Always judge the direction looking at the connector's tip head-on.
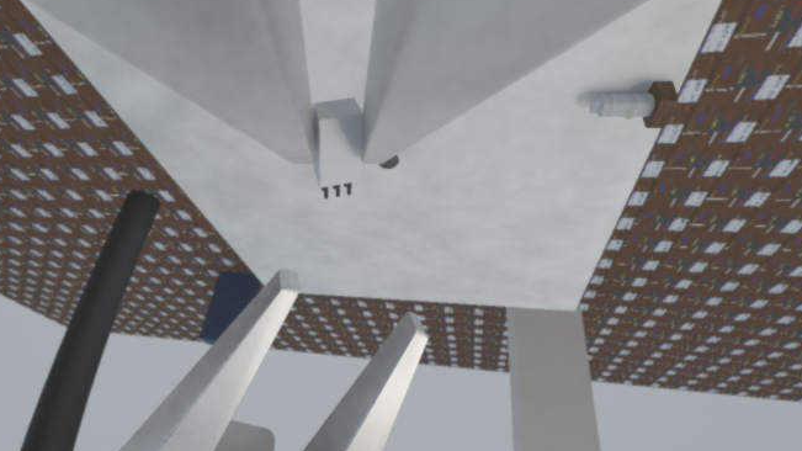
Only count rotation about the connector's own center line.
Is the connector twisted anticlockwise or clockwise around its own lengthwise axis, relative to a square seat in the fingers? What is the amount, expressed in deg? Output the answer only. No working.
15.2° clockwise
